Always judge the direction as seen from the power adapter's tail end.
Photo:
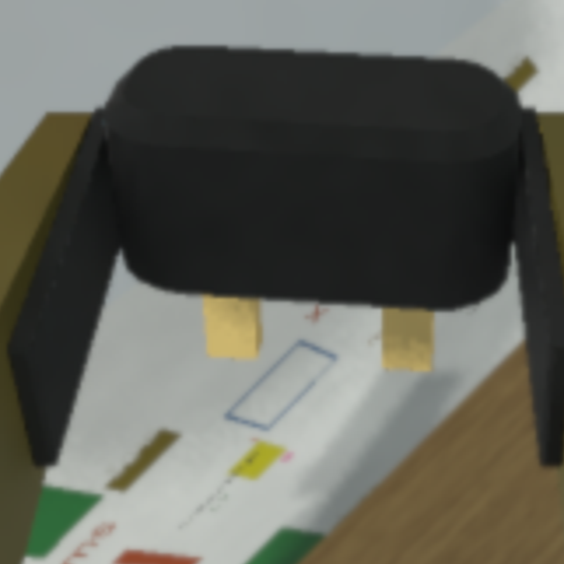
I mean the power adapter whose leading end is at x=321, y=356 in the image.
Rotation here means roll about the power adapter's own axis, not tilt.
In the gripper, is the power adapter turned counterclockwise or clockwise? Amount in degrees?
5 deg clockwise
